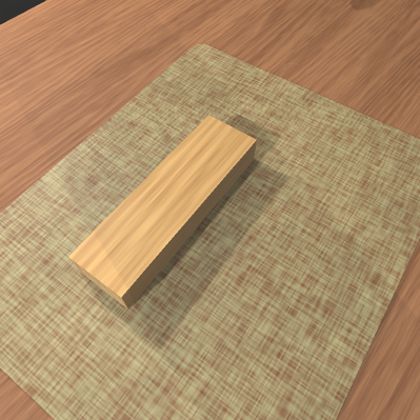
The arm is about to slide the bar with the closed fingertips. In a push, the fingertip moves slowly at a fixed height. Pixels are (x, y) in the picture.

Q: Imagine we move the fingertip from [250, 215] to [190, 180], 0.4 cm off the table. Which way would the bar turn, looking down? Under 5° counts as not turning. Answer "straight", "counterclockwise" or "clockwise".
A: counterclockwise
